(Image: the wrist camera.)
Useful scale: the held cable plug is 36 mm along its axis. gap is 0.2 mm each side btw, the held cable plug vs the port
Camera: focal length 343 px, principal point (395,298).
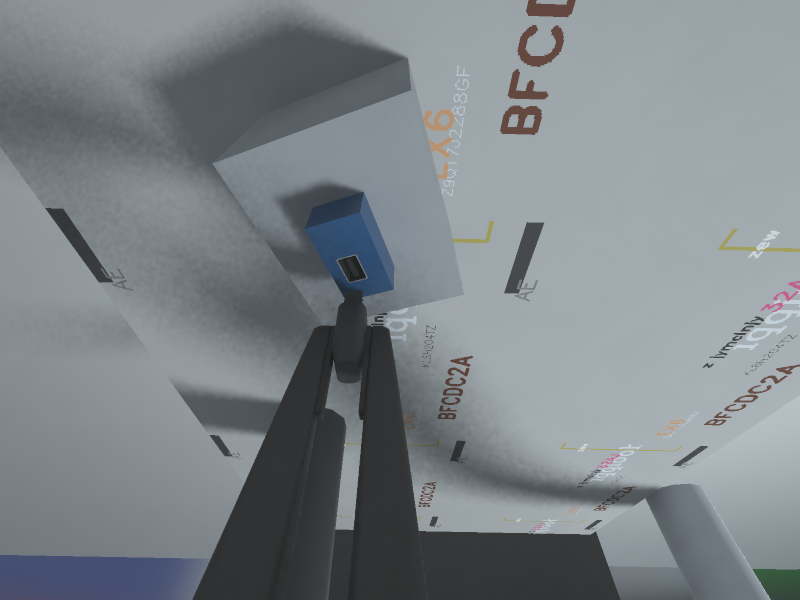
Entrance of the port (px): (352,269)
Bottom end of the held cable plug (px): (355,300)
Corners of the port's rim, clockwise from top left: (337,260), (355,255), (366,277), (349,282)
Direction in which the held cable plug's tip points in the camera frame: [-0.02, -0.68, 0.74]
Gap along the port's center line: 0 mm
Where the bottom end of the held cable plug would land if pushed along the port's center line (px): (355,299)
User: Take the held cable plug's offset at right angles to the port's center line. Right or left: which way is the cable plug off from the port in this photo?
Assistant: It's off to the right.
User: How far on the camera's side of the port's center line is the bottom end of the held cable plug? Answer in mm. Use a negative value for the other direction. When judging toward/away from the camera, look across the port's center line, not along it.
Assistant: -15
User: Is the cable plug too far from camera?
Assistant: Yes
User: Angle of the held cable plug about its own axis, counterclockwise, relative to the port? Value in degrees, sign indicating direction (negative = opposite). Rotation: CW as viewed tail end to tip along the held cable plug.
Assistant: -18
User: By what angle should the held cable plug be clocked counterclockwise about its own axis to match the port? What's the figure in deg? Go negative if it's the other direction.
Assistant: 18
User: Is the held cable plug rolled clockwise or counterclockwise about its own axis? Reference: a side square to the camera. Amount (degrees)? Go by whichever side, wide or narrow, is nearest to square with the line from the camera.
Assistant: Counterclockwise, 9°
